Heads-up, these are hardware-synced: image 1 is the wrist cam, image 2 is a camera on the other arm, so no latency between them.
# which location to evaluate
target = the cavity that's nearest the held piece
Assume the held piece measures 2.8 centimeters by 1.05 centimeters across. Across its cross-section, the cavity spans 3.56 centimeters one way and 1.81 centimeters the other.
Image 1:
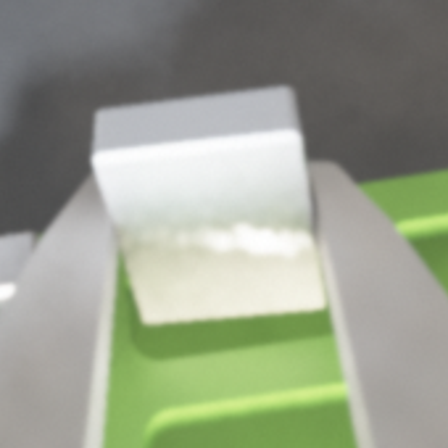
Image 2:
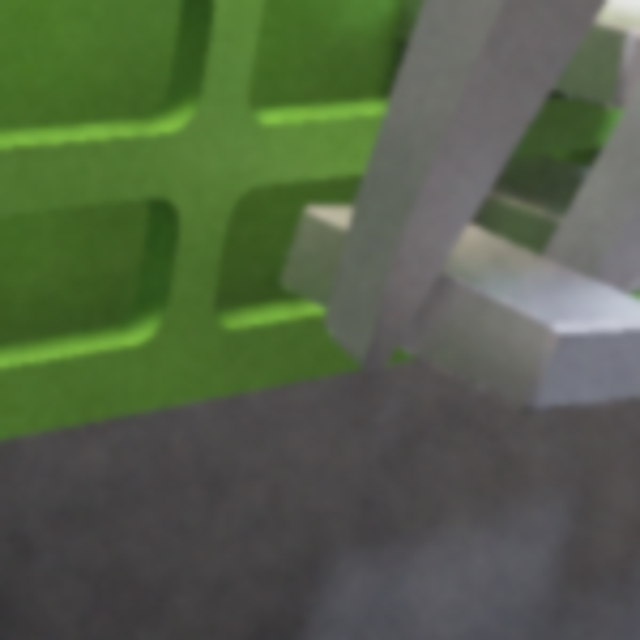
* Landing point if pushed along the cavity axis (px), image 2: (329, 233)
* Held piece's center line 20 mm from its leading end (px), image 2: (487, 307)
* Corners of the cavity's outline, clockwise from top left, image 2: (232, 189), (427, 167), (401, 299), (208, 332)
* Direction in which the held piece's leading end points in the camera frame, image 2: [-0.65, -0.36, 0.66]
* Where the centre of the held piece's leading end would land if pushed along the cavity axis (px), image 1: (233, 306)
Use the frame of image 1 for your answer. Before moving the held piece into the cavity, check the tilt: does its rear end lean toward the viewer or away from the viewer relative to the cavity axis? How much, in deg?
Away, 4 degrees
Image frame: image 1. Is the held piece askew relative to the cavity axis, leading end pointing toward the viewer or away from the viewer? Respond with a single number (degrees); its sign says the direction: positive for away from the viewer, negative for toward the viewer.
-4
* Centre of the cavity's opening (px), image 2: (321, 247)
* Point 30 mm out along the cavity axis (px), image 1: (225, 174)
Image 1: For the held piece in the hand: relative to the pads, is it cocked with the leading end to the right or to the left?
Right
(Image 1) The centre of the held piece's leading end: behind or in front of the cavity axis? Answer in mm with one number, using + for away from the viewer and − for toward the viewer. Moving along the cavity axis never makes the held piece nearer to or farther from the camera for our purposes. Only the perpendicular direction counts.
-2
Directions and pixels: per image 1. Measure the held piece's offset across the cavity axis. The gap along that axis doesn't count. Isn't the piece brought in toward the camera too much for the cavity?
Yes
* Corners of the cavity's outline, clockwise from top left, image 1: (123, 265), (333, 233), (364, 330), (134, 365)
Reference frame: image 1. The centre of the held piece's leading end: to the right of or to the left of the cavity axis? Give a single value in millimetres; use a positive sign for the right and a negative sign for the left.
-1
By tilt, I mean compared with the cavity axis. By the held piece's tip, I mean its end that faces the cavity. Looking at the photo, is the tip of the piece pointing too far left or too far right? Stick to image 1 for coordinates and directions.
It's pointing too far right.
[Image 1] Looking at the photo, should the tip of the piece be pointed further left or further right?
It should be pointed further left.
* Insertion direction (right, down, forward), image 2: [-0.61, -0.30, 0.73]
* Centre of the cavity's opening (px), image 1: (237, 296)
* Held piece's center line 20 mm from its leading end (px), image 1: (211, 203)
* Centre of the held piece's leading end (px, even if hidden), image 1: (231, 290)
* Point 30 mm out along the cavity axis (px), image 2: (513, 327)
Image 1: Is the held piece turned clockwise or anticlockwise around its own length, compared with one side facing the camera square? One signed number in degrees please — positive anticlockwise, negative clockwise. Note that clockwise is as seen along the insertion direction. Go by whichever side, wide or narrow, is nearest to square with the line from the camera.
-8
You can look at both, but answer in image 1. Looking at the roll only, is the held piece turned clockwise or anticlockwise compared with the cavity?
Clockwise
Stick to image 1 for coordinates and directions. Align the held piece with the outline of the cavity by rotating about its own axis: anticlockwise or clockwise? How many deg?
Anticlockwise, 7 degrees
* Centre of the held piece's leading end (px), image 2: (355, 244)
